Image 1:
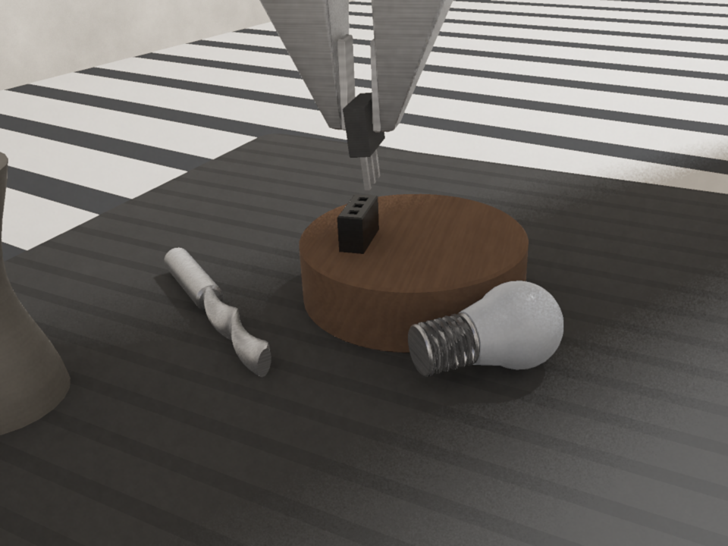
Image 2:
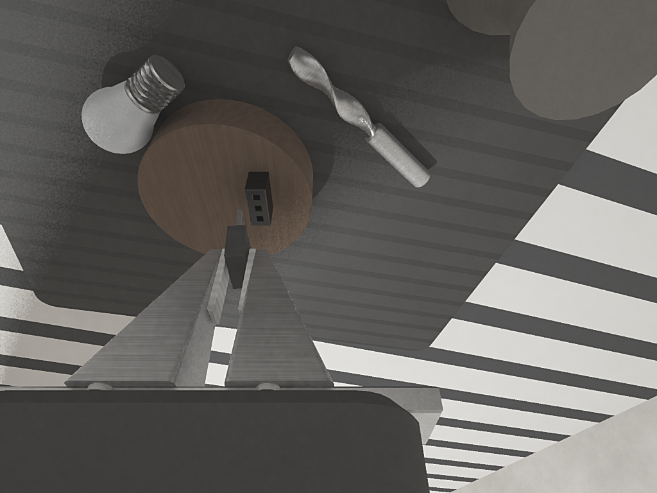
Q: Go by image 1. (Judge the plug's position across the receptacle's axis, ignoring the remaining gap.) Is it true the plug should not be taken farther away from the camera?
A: No
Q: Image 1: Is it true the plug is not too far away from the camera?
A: Yes
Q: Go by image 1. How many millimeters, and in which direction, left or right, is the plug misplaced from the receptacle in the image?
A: 4.5 mm, right
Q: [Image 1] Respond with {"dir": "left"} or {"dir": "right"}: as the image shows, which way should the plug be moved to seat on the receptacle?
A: {"dir": "left"}
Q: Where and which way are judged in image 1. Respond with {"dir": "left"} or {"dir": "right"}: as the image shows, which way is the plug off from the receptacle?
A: {"dir": "right"}
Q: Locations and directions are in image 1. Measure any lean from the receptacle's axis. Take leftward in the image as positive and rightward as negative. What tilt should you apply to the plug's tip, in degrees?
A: 5°
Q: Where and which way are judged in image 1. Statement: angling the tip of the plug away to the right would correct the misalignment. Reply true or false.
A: false
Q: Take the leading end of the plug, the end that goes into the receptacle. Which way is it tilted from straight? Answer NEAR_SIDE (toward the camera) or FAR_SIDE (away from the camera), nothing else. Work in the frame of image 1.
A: NEAR_SIDE
